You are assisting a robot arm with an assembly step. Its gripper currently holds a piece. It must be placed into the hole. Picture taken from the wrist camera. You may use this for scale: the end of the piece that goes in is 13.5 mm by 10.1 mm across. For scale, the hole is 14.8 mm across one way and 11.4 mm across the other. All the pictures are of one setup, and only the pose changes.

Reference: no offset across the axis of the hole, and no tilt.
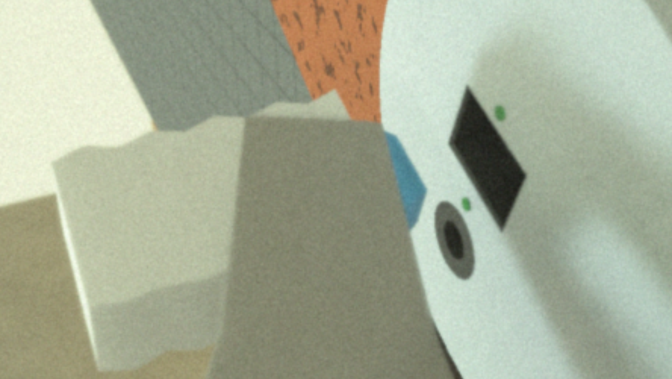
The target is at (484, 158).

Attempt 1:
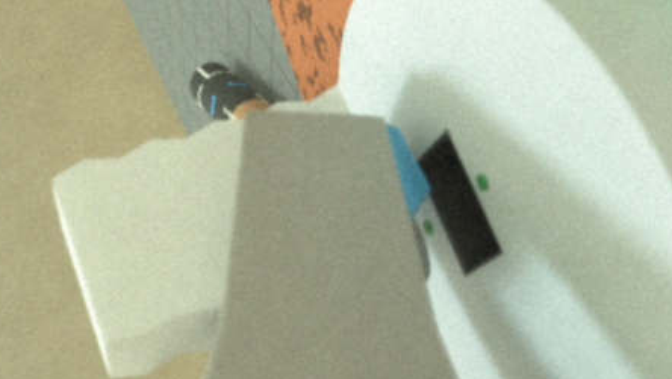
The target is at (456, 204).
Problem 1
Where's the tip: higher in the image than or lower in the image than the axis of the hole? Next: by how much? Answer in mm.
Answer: higher, 5.9 mm
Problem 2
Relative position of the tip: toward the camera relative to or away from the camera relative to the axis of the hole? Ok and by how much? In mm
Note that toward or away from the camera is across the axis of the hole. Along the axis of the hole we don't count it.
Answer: away, 5.5 mm
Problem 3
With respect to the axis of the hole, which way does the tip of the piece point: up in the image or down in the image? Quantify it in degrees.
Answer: up, 0.2 degrees
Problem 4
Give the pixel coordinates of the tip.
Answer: (408, 170)

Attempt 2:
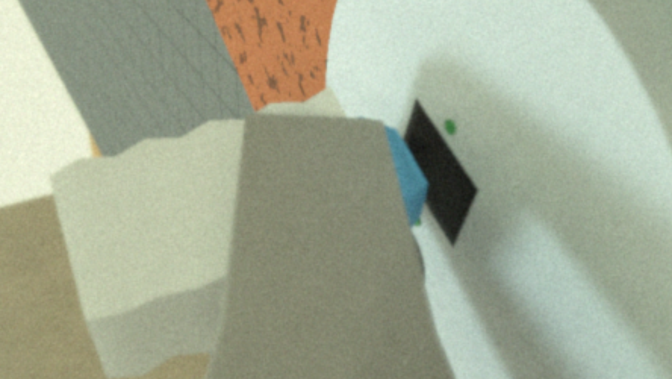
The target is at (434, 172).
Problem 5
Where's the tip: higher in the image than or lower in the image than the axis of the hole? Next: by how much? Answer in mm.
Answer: higher, 1.0 mm
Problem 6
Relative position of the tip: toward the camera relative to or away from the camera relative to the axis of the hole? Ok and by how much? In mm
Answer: toward, 1.4 mm
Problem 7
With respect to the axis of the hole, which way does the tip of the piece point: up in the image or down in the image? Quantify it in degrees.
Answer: up, 1.8 degrees
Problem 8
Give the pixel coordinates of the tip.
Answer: (409, 171)

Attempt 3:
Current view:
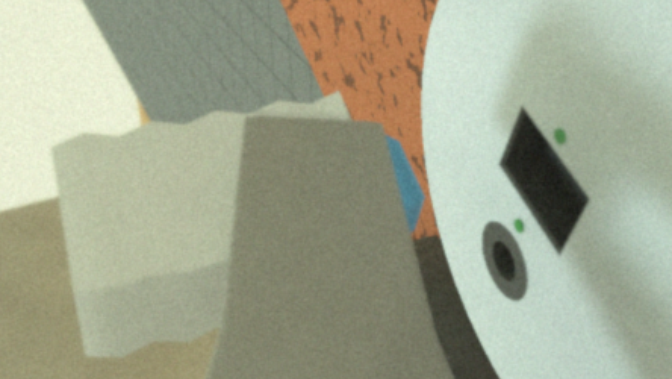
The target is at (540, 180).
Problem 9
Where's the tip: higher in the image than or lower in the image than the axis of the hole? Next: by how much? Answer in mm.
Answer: higher, 4.3 mm
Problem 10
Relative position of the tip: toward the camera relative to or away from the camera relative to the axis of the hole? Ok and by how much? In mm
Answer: away, 2.3 mm
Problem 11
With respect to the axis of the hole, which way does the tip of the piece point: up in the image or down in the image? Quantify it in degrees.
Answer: down, 4.6 degrees
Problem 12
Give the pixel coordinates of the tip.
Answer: (407, 184)

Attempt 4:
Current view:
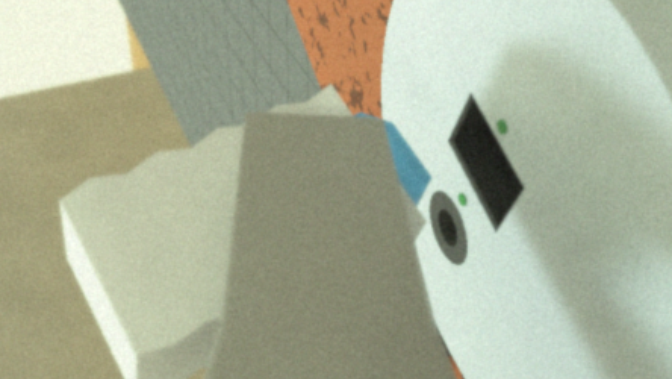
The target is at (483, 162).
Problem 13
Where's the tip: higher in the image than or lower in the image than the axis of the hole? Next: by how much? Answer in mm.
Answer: higher, 2.6 mm
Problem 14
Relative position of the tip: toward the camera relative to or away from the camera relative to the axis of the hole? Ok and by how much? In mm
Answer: toward, 5.0 mm
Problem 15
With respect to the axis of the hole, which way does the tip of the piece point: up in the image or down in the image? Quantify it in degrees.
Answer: up, 8.5 degrees
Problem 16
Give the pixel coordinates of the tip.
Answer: (406, 163)

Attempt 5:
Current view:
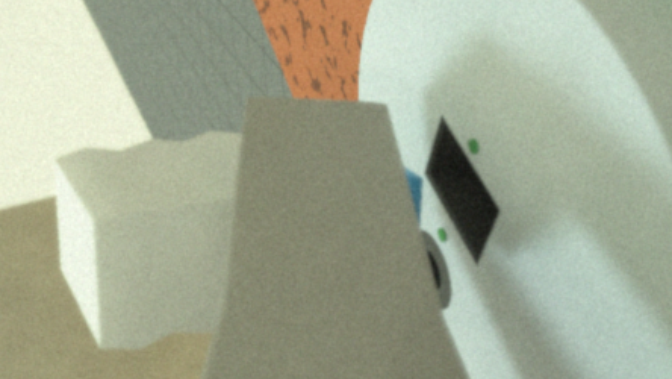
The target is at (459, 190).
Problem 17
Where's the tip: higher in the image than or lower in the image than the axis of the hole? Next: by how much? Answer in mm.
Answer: higher, 1.8 mm
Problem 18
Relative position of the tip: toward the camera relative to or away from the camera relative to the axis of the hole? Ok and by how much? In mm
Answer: away, 2.1 mm
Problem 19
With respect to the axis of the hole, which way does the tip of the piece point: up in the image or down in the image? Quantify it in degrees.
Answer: down, 4.3 degrees
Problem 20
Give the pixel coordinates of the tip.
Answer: (402, 190)

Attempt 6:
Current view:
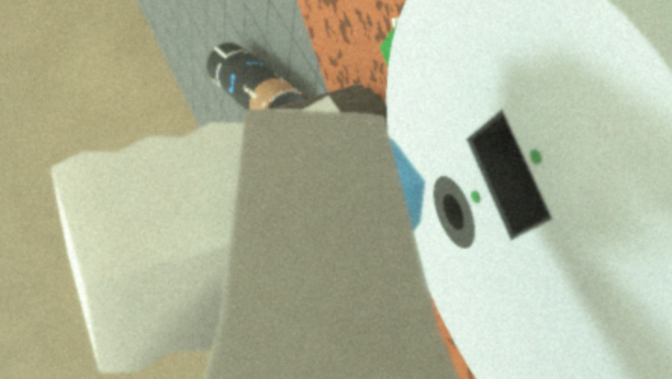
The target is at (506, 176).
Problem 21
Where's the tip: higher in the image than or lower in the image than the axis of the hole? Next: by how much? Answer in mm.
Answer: higher, 3.8 mm
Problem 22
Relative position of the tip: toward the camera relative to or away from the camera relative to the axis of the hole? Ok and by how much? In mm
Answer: toward, 4.2 mm
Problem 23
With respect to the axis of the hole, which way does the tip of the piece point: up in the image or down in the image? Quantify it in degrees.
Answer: down, 3.5 degrees
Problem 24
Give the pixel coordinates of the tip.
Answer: (407, 179)
